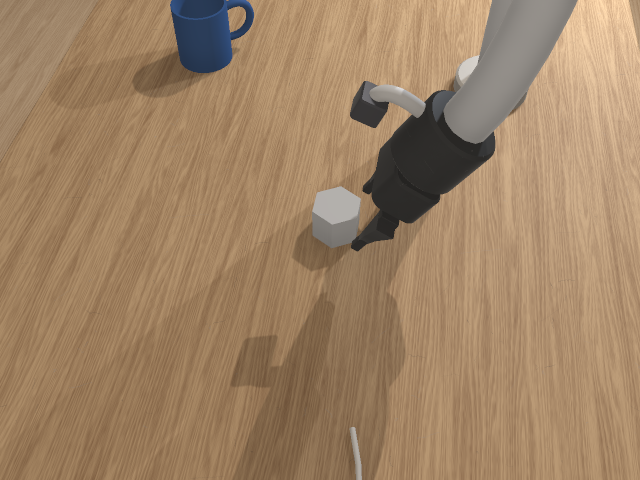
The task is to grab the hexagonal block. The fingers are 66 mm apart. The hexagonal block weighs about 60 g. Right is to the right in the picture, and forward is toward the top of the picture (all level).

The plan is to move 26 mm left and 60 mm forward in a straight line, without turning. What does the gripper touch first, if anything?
The hexagonal block
